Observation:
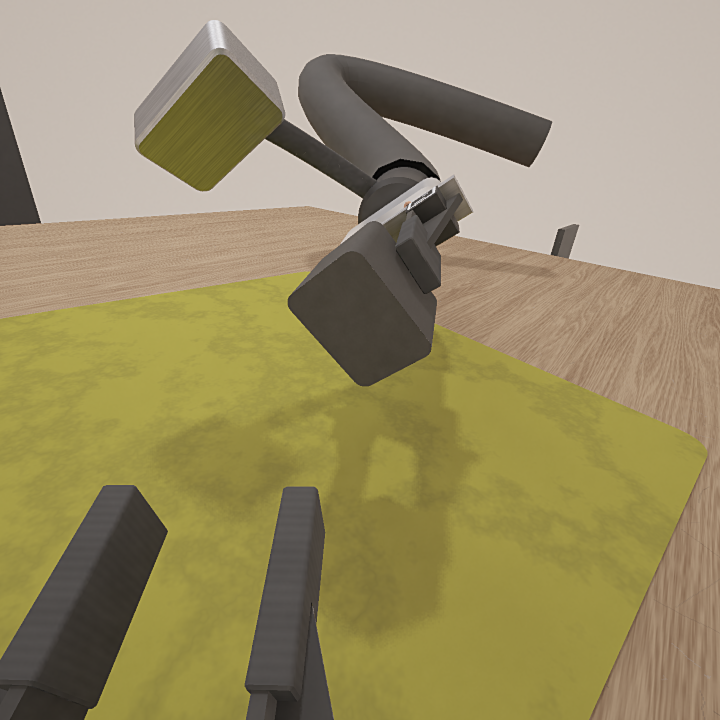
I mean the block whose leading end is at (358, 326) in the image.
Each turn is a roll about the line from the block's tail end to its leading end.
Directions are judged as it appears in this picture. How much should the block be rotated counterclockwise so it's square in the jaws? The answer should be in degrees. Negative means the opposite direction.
-4

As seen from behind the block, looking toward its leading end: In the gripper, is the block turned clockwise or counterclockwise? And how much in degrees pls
Clockwise, 4°

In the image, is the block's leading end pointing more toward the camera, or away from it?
Toward

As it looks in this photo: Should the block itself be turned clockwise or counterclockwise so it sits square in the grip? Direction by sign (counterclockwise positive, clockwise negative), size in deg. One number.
-4

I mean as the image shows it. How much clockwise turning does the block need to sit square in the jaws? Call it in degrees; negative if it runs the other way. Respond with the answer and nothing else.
4
